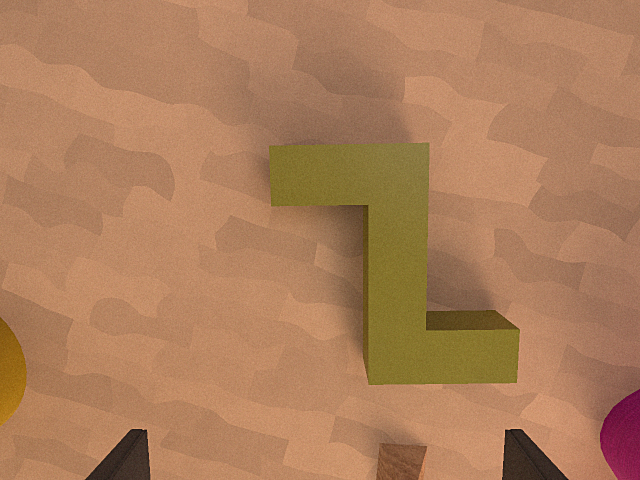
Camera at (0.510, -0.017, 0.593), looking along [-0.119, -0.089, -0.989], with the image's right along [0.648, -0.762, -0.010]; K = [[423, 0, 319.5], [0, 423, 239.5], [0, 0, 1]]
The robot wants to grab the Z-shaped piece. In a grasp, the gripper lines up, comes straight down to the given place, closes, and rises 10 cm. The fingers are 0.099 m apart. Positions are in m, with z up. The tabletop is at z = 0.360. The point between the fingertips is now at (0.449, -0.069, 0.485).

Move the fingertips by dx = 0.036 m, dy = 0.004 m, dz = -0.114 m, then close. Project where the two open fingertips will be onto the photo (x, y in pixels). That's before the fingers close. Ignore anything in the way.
(270, 273) and (455, 273)

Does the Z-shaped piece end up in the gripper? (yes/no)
yes
